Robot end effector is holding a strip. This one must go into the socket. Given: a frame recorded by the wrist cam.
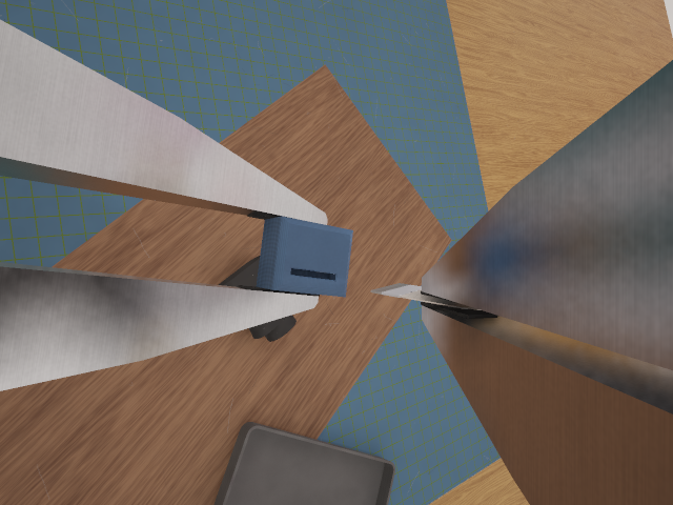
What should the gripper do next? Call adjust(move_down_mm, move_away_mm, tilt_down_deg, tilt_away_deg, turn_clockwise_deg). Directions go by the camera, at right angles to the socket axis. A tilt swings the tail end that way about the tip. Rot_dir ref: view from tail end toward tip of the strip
adjust(-1.8, -18.2, -3, -15, 13)
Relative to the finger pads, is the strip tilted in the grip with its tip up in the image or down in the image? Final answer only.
Up
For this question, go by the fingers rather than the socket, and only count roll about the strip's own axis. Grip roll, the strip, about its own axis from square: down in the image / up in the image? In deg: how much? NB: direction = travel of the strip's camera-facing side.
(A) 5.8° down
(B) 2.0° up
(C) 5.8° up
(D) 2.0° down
A
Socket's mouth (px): [314, 274]
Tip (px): [385, 287]
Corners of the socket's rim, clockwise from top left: [291, 268], [336, 274], [335, 280], [291, 274]
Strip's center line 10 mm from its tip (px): [413, 292]
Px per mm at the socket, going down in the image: 3.3
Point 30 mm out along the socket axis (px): [372, 279]
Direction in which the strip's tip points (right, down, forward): [-0.70, -0.08, 0.71]
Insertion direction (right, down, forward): [-0.50, 0.00, 0.86]
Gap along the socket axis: 11.7 mm
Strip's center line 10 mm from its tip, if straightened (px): [407, 290]
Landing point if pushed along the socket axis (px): [363, 285]
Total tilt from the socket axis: 15.4°
